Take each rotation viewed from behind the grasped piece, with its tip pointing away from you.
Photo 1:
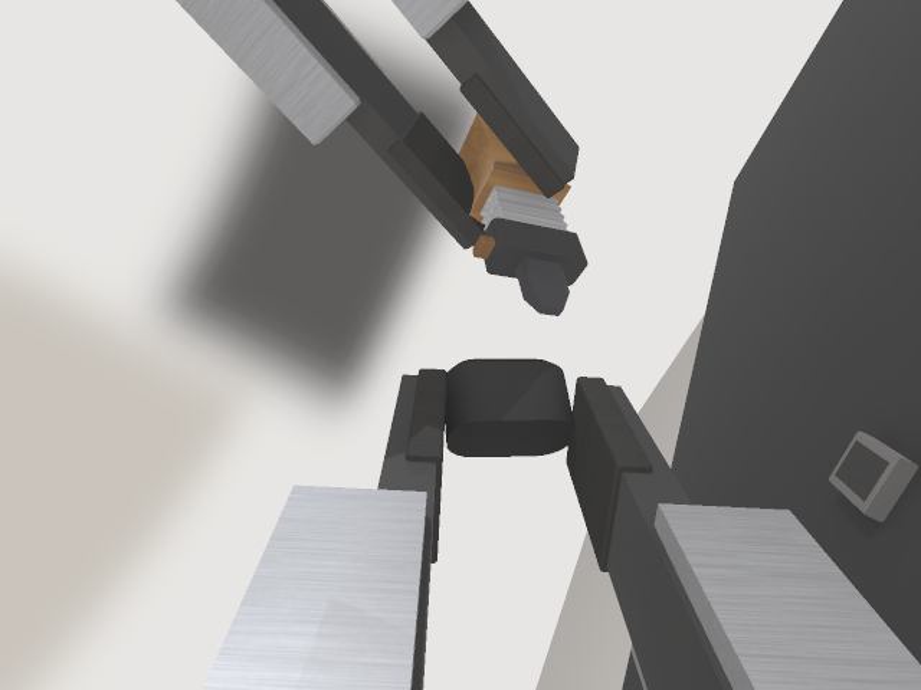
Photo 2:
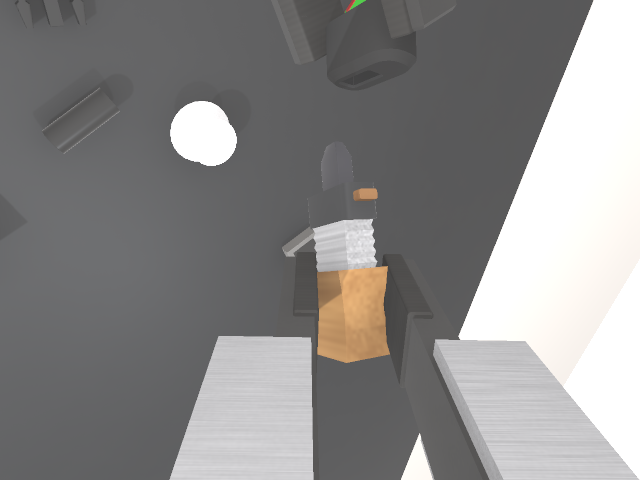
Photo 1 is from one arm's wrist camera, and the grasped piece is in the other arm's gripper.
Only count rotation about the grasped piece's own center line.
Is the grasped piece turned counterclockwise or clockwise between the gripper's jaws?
Clockwise
